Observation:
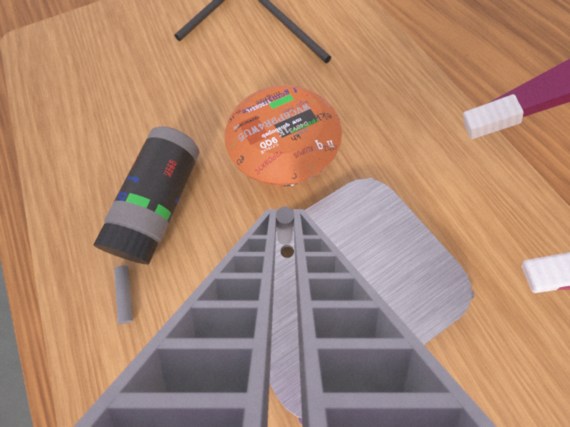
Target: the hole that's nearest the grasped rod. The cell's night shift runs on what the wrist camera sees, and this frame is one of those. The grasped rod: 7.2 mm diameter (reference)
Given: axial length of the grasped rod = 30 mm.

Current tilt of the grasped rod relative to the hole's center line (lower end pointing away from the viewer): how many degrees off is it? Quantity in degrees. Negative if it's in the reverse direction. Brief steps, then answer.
Lower end at [284, 237]
30 mm back along its center line: [284, 215]
If it were straight, that would be at [280, 212]
The difference has a component of 3.5 px toward the viewer
At about 2.33 px/mm, that's 3.5 / 2.33 = 1.5 mm
Its rear end leans asin(1.5 / 30) = 3° that way, so its lower end points away from the viewer
Answer: +3
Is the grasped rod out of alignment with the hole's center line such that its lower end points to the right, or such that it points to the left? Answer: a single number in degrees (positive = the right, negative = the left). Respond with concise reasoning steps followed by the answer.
Lower end at [284, 237]
30 mm back along its center line: [284, 215]
If it were straight, that would be at [280, 212]
The difference has a component of 3.7 px to the right
At about 2.55 px/mm, that's 3.7 / 2.55 = 1.5 mm
Its rear end leans asin(1.5 / 30) = 3° that way, so its lower end points to the left
Answer: -3
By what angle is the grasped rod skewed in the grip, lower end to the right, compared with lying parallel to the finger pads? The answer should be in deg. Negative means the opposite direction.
0
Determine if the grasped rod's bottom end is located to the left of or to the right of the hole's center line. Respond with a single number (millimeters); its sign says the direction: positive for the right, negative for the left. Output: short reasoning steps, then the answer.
Lower end at [284, 237], hole at [287, 251]
Gap along the axis ≈ 22.4 mm
Pushed straight in, it lands at [287, 251]
Its miss has a component of 0.1 px to the right
Scale that way ≈ 1.85 px/mm
Offset = 0.1 / 1.85 = 0.1 mm
Answer: +0.1
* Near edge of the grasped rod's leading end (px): [286, 244]
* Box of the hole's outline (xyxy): [280, 244, 294, 258]
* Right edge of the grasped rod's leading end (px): [292, 236]
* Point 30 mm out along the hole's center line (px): [283, 232]
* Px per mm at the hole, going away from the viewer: 1.8
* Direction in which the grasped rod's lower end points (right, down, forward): [0.00, 0.36, 0.93]
